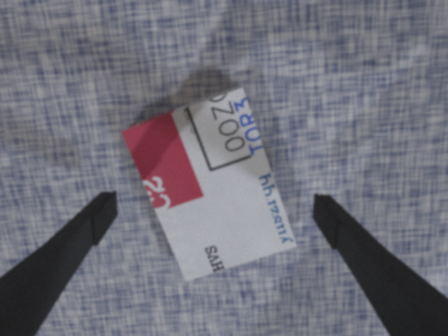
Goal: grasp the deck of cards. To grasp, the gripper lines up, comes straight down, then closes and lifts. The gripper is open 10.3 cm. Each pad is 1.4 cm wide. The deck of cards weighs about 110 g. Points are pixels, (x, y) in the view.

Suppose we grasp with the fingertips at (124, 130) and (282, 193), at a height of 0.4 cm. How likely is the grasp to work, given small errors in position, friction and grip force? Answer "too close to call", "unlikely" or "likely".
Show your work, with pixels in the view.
Way in: a finger hits the deck of cards at (285, 211).
Answer: unlikely
